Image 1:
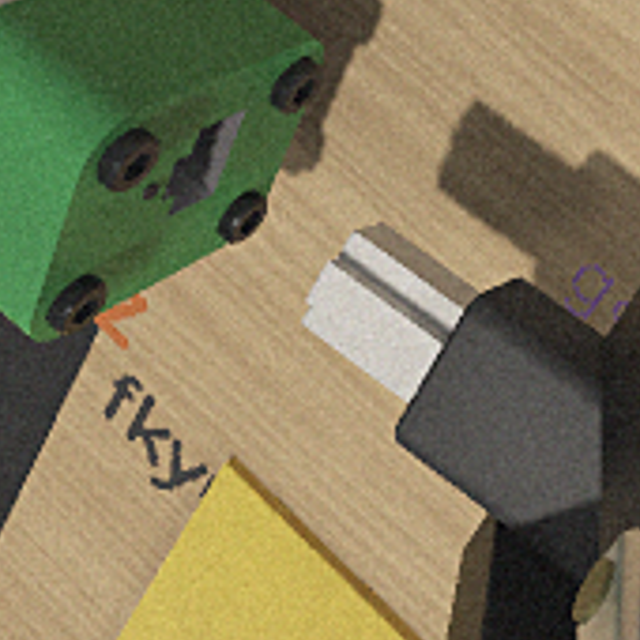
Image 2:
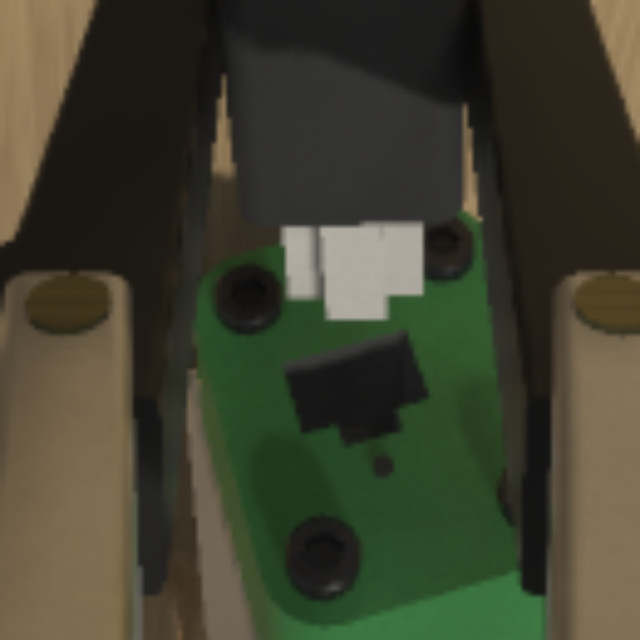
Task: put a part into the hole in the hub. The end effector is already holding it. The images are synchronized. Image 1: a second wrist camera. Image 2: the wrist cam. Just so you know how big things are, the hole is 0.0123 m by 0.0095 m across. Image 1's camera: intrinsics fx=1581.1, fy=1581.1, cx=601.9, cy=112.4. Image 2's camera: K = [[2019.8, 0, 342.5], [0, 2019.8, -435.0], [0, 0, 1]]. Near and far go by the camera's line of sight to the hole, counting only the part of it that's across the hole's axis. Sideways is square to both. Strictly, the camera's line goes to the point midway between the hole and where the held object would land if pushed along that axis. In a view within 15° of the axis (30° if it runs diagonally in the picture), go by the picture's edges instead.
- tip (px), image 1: (341,271)
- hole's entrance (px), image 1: (206,163)
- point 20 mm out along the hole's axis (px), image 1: (347,275)
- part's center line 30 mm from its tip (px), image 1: (574,442)
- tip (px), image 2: (356,264)
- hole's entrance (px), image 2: (355,381)
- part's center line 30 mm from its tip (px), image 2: (344,41)
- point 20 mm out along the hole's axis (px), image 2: (356,258)
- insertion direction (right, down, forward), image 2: [0.00, 0.78, 0.62]
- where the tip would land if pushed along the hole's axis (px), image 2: (354,382)
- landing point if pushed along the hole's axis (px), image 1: (206,163)
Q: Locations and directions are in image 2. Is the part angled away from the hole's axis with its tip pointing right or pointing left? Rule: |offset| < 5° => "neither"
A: neither
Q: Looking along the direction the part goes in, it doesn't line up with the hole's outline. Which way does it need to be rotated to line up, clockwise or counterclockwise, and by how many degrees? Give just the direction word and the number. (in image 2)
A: counterclockwise 17
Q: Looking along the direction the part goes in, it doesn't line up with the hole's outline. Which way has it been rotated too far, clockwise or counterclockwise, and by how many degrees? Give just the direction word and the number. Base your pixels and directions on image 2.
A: clockwise 17
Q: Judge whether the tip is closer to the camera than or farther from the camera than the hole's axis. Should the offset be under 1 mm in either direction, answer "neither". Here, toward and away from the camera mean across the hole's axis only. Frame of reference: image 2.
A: neither
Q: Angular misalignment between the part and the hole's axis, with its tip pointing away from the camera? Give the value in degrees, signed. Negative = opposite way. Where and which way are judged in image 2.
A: -1
